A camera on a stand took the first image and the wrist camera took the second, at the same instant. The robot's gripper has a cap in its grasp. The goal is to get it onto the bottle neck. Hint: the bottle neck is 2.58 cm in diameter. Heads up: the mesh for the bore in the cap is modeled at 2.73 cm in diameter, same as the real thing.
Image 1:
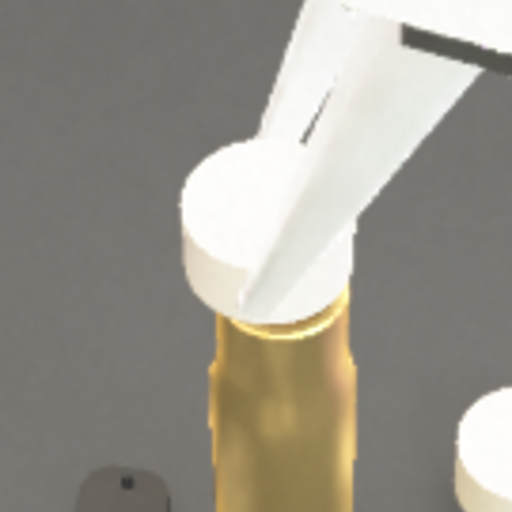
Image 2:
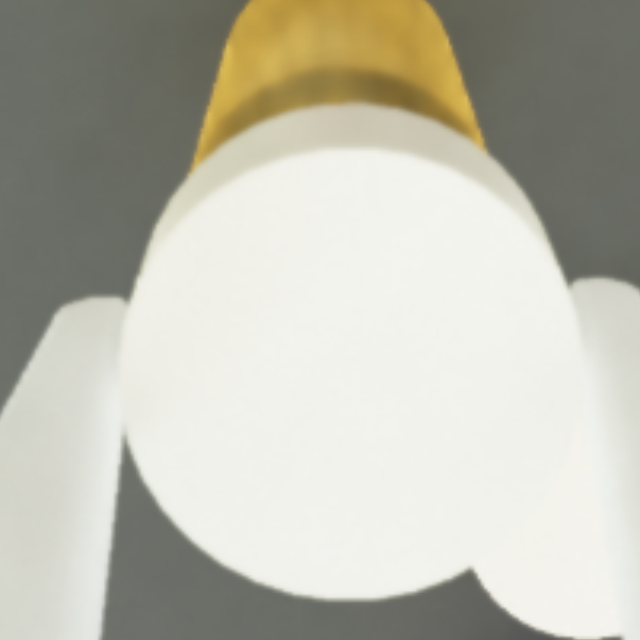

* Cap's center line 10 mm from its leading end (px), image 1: [268, 225]
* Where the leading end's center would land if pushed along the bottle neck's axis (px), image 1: [268, 282]

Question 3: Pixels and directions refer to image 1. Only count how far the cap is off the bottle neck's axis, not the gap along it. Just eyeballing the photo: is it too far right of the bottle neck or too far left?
It's too far left.

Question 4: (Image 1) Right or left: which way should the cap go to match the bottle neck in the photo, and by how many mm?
Right, 3 mm
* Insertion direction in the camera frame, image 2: [-0.03, -0.16, 0.99]
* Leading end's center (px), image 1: [268, 259]

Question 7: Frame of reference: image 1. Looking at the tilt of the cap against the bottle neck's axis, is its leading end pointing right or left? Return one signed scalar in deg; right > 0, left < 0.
0
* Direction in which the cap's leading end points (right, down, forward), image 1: [0.04, 0.59, 0.81]
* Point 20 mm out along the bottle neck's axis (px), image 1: [281, 217]
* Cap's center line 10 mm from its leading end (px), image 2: [350, 350]
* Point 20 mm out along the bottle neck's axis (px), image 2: [346, 398]
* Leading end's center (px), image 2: [349, 310]
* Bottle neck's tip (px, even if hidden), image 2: [344, 317]
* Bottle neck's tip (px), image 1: [281, 284]
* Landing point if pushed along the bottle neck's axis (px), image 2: [348, 285]

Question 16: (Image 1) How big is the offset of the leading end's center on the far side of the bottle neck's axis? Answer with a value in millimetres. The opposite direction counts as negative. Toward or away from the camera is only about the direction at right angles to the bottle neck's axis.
1
